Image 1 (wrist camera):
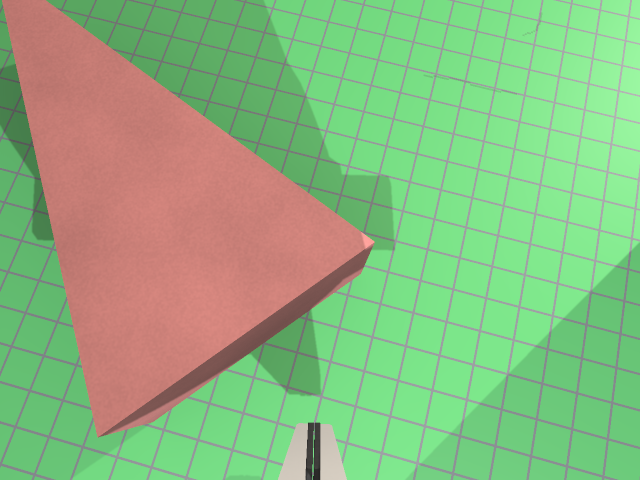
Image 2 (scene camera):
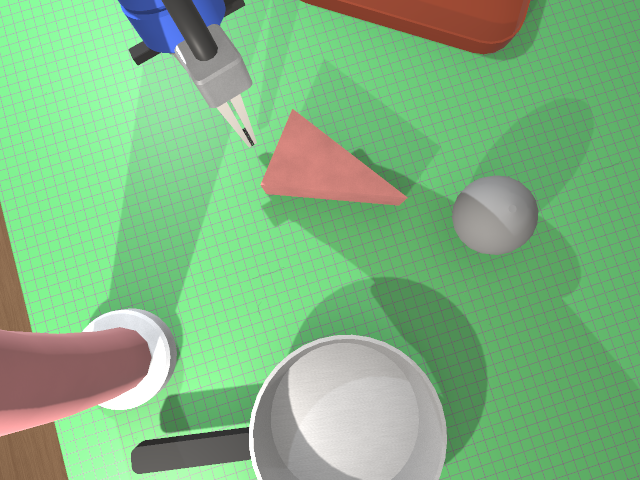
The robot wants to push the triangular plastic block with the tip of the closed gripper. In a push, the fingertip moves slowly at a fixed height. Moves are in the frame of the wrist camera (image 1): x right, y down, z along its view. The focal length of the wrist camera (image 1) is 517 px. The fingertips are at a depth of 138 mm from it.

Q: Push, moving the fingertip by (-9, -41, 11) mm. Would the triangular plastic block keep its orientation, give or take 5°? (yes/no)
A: no
